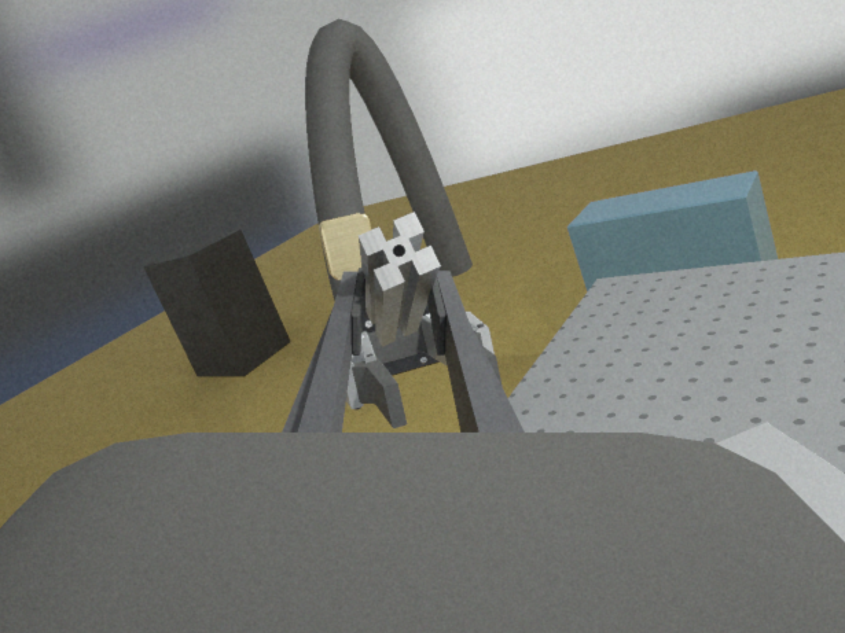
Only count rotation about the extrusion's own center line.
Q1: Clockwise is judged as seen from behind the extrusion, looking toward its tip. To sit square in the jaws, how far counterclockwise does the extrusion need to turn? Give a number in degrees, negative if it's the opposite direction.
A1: -24

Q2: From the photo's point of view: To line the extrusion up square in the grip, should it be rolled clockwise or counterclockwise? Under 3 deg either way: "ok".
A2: Clockwise
